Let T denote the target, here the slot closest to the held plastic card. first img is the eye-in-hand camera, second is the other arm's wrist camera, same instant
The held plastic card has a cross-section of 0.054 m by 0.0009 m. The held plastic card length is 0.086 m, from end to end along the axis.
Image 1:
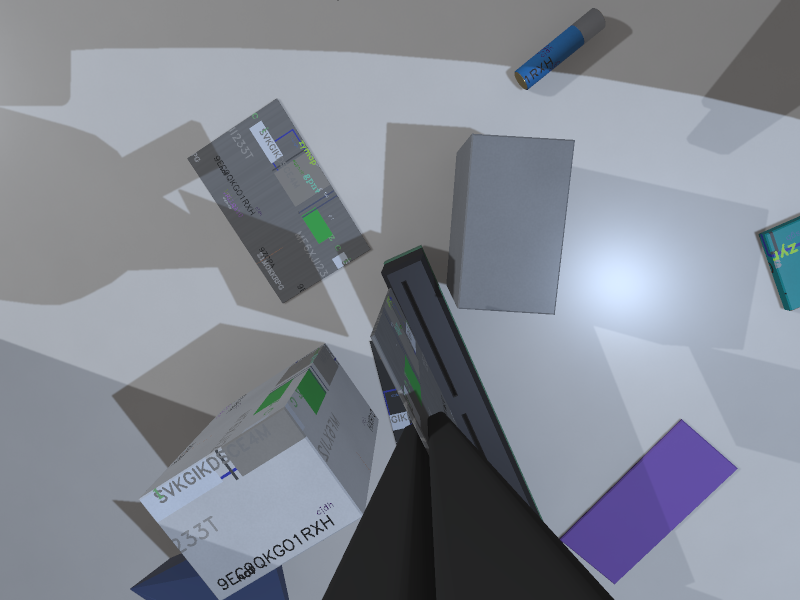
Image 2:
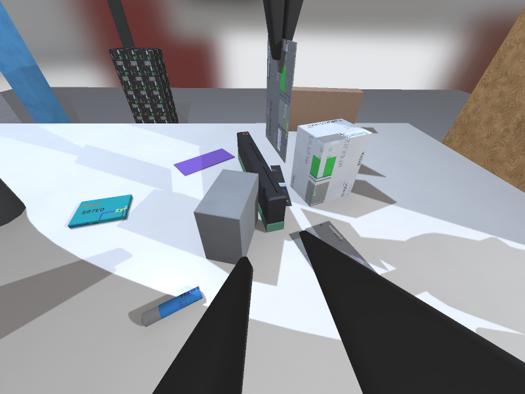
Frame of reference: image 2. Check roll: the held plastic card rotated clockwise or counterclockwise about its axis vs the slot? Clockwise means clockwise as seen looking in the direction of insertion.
Counterclockwise

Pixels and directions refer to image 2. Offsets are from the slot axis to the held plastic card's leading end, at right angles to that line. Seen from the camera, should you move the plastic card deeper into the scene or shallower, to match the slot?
Deeper

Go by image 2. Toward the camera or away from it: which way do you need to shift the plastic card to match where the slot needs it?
Away

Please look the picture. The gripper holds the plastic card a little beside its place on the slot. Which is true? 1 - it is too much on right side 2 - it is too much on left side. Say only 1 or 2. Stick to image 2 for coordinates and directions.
1

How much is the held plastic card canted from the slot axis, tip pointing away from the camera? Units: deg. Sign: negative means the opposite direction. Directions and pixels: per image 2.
+3

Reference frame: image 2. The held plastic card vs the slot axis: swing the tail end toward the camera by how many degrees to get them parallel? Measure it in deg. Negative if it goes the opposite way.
-3

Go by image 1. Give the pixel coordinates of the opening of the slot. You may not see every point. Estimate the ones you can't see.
[430, 340]

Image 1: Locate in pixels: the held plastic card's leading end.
[423, 357]

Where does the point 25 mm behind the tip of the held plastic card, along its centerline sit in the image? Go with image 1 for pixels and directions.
[425, 376]

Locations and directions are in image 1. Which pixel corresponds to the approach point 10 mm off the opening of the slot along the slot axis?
[431, 346]

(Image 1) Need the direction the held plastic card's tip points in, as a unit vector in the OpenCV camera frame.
[0.02, -0.12, 0.99]

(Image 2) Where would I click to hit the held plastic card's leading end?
[274, 148]

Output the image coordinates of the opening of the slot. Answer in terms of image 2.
[269, 178]

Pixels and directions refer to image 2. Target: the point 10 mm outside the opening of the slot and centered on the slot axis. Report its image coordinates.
[269, 170]

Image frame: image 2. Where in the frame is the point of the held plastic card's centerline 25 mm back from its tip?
[276, 123]

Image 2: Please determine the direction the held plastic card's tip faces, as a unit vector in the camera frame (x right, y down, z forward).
[-0.01, 0.74, 0.68]

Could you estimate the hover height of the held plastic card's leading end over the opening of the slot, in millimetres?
37.7

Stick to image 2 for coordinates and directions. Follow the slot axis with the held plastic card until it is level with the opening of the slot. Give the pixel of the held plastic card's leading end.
[272, 180]

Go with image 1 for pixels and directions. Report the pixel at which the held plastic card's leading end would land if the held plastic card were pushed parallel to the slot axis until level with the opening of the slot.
[420, 332]
